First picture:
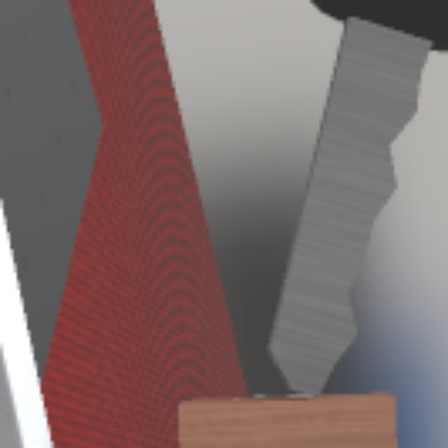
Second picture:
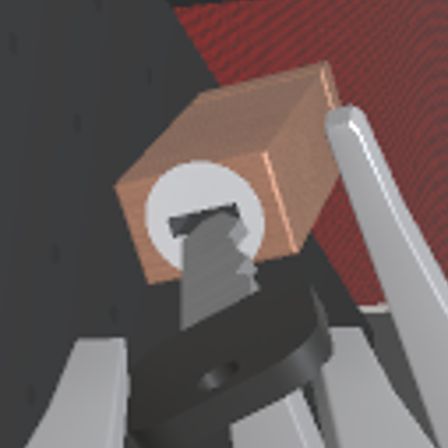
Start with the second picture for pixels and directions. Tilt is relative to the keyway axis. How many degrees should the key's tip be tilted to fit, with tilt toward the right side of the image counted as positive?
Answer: 15°
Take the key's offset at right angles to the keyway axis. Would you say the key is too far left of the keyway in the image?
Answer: No
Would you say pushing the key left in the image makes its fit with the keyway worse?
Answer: No
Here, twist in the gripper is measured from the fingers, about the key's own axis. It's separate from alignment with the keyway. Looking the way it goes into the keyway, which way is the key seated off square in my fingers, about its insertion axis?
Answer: Counterclockwise
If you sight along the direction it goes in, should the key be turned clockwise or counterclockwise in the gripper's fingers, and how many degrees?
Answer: Clockwise, 26 degrees
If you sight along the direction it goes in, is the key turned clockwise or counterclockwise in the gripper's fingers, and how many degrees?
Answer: Counterclockwise, 26 degrees
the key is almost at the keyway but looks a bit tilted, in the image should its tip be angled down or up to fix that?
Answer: its tip should be angled up.
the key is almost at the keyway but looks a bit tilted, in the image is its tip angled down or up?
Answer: its tip is angled down.
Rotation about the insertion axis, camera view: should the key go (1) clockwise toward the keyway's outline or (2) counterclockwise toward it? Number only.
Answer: 1
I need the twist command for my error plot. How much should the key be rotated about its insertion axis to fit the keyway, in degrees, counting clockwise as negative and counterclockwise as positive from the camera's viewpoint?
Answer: -11°
